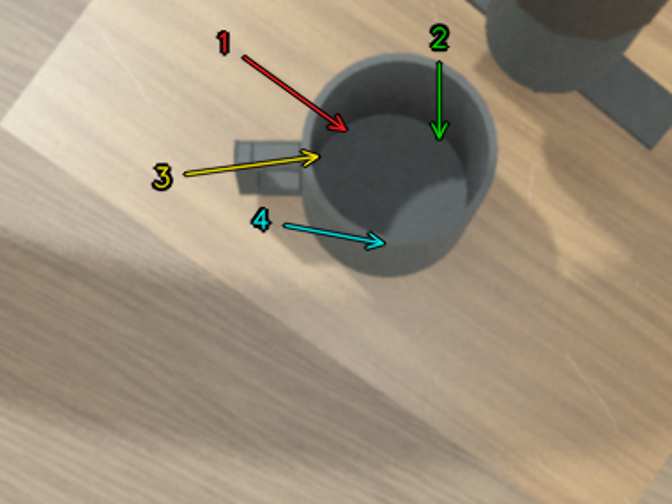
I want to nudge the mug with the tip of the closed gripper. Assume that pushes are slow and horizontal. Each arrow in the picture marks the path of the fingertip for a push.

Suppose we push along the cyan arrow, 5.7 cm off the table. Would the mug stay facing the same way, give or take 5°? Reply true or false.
false
